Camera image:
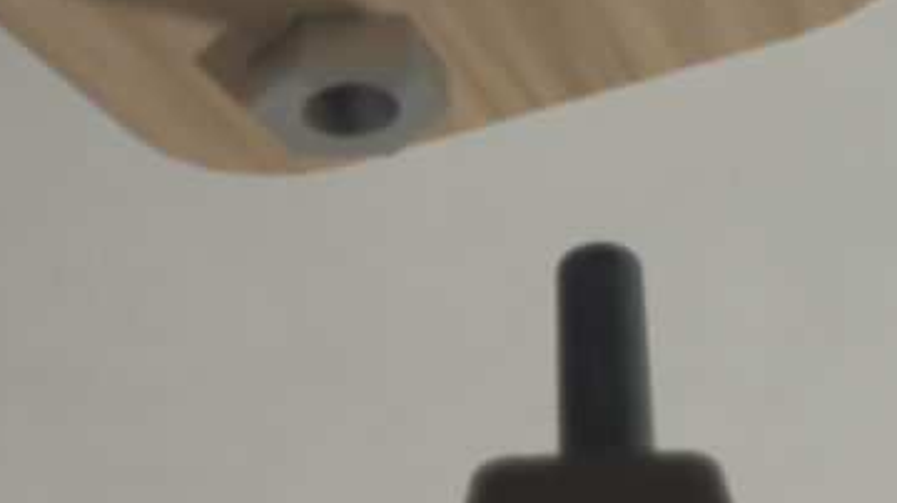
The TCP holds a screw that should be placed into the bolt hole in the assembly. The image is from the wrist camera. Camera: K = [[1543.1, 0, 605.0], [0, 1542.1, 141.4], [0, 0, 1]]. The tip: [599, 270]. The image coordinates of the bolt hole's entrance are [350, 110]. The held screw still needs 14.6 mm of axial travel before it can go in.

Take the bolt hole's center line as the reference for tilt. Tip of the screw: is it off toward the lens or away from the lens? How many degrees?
Away from the lens, 17°
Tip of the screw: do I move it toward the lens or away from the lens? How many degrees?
Toward the lens, 17°
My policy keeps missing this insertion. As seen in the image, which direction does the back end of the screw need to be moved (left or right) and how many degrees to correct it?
Right, 6 degrees
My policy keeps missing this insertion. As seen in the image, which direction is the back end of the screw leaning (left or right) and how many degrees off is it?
Left, 6 degrees
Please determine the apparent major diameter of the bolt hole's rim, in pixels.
99
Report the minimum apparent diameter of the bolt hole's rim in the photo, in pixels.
53
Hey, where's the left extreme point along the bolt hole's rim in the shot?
[301, 115]
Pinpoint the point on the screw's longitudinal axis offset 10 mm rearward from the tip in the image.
[604, 388]
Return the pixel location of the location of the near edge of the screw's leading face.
[600, 239]
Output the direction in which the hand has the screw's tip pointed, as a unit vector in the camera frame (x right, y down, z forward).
[-0.03, -0.67, 0.74]
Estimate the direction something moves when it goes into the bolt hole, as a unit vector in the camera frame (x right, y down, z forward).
[-0.13, -0.85, 0.51]
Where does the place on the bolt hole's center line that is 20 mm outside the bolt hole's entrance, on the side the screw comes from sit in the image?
[365, 372]
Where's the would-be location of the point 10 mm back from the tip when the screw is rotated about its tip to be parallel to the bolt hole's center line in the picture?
[620, 410]
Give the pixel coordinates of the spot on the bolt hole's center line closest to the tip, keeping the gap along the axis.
[361, 296]
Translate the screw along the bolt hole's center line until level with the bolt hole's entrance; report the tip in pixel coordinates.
[572, 88]
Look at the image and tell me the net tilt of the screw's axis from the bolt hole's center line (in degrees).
18
